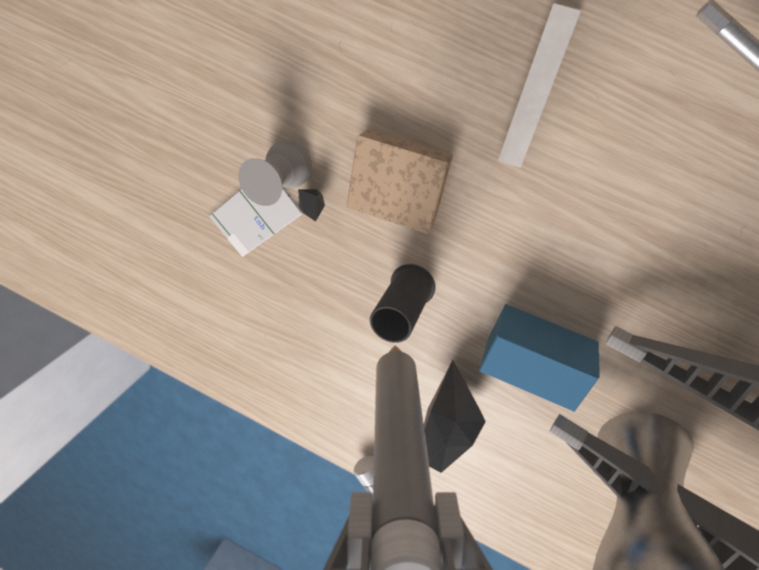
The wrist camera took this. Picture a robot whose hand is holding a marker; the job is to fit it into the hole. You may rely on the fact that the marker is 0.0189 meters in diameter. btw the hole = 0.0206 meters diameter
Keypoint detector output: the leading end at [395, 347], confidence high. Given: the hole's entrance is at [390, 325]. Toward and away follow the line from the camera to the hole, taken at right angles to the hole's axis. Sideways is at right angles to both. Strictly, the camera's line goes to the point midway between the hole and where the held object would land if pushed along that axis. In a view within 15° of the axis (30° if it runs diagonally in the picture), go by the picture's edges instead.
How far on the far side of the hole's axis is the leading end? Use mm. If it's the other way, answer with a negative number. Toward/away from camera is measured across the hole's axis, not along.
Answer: 4.6
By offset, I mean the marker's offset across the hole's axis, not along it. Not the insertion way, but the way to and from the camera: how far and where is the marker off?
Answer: 4.6 mm too far from the camera
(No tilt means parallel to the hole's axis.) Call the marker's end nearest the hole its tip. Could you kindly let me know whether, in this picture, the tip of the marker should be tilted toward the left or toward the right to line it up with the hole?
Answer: The tip should be tilted toward the right.
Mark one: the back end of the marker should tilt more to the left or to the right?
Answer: left
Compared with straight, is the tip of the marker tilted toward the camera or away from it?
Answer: The tip is tilted 19° away from the camera.
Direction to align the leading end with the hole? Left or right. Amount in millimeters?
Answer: Left, 7.5 mm
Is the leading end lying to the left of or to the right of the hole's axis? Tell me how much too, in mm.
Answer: Right, 7.5 mm
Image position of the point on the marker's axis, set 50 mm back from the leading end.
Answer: [397, 400]
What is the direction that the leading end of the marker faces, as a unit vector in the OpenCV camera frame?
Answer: [0.00, -0.33, 0.94]
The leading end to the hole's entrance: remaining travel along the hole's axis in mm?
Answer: 8.1 mm
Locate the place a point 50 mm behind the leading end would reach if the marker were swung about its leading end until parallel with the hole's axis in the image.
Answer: [359, 415]
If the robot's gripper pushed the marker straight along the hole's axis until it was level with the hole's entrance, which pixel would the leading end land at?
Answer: [399, 337]
